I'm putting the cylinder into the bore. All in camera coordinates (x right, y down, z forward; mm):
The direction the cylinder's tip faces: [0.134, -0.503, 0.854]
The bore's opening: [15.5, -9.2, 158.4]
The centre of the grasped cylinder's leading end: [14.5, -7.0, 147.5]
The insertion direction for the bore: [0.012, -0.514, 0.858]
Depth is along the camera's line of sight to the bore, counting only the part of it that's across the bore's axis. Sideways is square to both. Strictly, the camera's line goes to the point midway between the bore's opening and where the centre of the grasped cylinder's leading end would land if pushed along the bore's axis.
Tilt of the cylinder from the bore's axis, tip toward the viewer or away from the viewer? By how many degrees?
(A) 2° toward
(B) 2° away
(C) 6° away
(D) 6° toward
B
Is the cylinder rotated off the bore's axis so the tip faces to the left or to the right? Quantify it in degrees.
Right, 7°
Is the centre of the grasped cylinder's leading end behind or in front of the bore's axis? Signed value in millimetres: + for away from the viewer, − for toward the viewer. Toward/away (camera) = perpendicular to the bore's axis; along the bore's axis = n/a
-4
